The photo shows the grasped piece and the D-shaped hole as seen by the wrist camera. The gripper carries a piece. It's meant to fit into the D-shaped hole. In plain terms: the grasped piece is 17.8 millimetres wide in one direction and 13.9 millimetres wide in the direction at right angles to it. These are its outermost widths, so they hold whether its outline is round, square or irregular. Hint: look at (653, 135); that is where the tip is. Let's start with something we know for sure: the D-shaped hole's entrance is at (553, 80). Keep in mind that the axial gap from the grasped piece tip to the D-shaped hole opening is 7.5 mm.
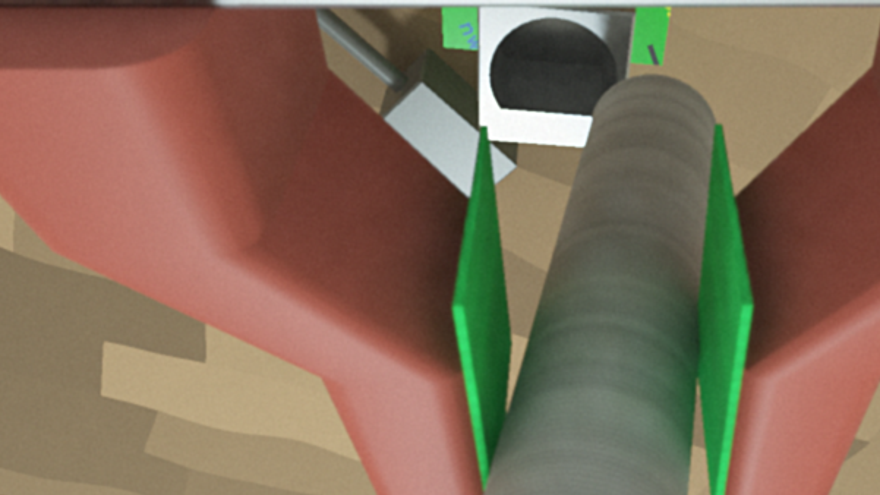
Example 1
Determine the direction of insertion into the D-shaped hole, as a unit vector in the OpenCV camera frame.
[-0.02, -0.73, 0.68]
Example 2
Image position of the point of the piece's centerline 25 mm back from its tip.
(634, 239)
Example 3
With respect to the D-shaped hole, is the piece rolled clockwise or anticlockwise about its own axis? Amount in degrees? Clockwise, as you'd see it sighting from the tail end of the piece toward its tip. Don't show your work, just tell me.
Anticlockwise, 5°
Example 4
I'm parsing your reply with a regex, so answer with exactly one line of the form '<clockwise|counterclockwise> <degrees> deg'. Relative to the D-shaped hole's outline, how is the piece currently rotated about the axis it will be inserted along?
counterclockwise 5 deg
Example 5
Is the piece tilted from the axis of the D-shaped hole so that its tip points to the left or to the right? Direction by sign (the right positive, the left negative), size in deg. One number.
8
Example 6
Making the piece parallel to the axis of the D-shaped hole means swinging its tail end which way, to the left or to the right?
Right
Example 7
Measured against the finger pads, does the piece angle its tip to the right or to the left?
Right
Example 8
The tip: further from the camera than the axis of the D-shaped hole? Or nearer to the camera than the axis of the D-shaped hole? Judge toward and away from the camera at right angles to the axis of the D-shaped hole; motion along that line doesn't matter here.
Further
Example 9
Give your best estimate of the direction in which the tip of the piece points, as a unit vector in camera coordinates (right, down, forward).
[0.12, -0.69, 0.71]
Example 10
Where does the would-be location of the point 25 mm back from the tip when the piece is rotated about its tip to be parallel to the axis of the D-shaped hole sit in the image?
(663, 249)
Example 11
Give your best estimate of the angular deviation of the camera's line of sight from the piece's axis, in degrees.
29°
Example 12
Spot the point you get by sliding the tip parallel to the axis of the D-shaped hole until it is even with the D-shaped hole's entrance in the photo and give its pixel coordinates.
(651, 106)
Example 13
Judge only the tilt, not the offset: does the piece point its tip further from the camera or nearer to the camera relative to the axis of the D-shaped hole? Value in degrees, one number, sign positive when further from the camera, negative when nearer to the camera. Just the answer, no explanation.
3
